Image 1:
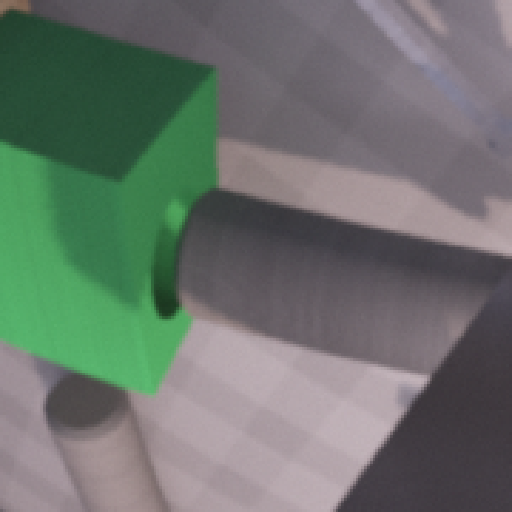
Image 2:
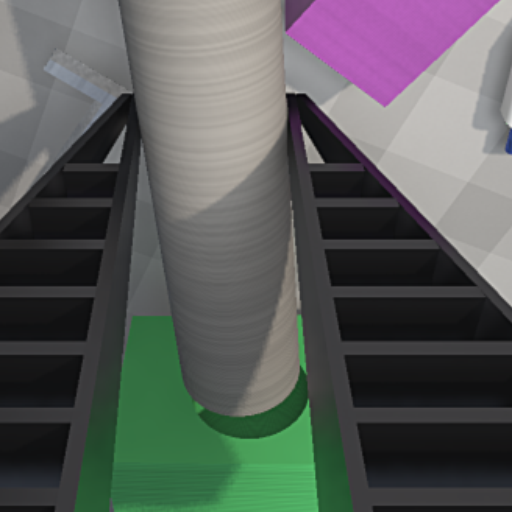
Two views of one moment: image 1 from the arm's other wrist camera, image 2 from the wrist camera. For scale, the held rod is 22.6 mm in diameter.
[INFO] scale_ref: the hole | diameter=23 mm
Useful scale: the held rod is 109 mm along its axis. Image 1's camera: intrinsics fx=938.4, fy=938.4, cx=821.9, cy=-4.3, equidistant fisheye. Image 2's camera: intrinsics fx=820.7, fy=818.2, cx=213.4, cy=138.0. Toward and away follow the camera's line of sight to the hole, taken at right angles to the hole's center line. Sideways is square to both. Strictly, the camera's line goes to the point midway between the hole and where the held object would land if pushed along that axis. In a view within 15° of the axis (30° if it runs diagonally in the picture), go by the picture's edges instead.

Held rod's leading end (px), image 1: (195, 249)
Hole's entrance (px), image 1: (178, 254)
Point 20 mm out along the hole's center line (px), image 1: (283, 285)
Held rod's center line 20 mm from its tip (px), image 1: (302, 278)
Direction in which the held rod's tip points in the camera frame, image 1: [-0.95, -0.20, -0.23]
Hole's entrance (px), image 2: (250, 388)
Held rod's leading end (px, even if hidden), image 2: (241, 374)
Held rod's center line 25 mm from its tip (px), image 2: (230, 279)
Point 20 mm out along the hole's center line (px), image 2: (244, 315)
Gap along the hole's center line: 3 mm
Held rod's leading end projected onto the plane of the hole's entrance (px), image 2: (242, 385)
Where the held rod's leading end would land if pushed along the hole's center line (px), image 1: (179, 244)

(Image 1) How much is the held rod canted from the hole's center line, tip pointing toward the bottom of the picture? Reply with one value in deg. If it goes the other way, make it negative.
0.4

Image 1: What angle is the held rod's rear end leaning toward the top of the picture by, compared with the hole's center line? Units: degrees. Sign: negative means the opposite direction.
0.4

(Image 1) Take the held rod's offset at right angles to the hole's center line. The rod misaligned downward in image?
No

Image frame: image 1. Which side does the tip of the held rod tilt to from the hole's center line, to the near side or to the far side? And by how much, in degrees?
1.2° to the far side

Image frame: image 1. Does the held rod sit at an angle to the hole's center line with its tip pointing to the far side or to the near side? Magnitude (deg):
1.2° to the far side
